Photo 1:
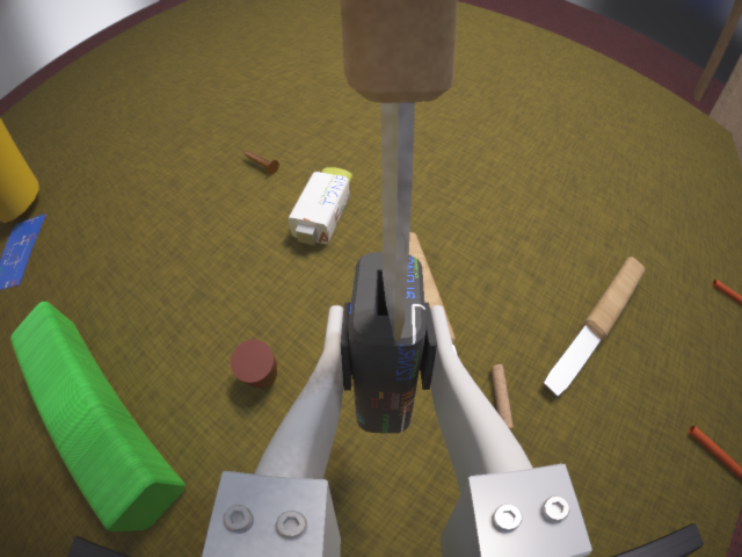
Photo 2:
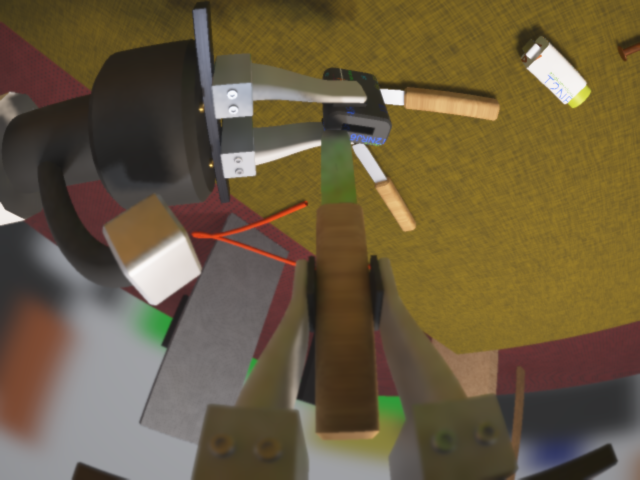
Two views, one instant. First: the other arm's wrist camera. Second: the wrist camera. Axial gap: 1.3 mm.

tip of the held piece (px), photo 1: [392, 321]
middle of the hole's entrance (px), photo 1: [385, 291]
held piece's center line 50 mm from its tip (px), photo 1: [395, 96]
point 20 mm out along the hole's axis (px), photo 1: [386, 224]
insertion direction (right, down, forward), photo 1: [0.01, 0.74, 0.67]
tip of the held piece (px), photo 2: [335, 130]
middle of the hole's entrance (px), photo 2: [358, 129]
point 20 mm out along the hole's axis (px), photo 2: [362, 155]
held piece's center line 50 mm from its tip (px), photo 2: [339, 209]
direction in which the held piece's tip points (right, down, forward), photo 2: [0.00, -0.83, 0.56]
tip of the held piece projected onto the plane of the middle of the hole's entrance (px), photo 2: [334, 129]
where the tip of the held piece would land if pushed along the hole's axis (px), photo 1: [392, 325]
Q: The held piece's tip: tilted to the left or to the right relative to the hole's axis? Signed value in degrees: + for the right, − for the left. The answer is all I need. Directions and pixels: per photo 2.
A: 1
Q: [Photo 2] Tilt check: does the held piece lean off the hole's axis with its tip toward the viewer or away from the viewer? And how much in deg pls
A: away, 1°
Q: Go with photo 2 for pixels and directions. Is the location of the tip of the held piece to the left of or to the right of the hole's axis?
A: left
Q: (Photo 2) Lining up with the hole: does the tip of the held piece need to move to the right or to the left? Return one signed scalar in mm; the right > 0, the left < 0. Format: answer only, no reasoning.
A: 11.3
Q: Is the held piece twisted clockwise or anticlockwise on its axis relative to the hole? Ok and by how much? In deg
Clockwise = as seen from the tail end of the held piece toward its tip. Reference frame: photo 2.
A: anticlockwise, 12°
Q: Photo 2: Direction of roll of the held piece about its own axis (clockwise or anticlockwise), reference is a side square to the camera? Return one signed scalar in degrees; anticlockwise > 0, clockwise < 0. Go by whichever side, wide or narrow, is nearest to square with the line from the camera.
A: -3
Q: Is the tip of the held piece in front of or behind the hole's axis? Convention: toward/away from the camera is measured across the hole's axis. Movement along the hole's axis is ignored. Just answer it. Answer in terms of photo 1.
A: in front
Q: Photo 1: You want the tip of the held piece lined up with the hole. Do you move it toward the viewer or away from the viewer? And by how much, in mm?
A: away, 11.2 mm
